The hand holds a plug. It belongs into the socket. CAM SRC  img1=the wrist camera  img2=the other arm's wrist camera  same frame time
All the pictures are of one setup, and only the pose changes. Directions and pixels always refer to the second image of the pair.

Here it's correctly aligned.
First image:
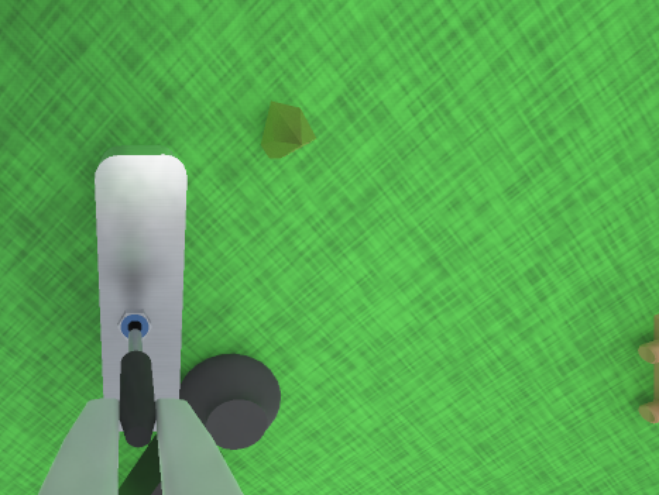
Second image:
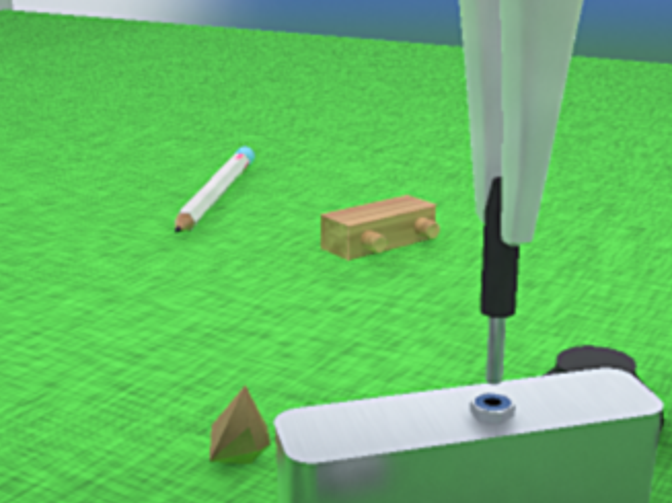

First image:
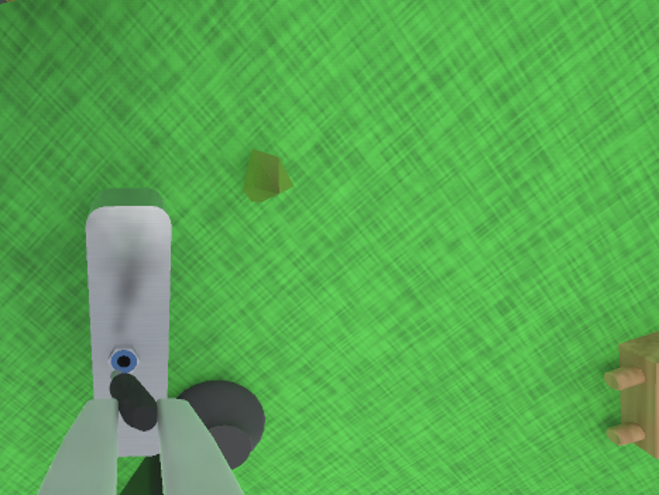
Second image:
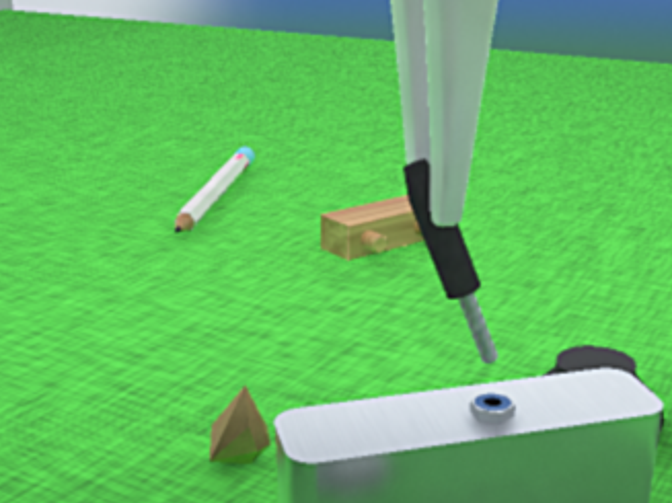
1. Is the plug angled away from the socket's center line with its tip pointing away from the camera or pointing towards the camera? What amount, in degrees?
0°
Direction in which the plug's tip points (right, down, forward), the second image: [0.37, 0.86, 0.36]
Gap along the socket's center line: 12.1 mm
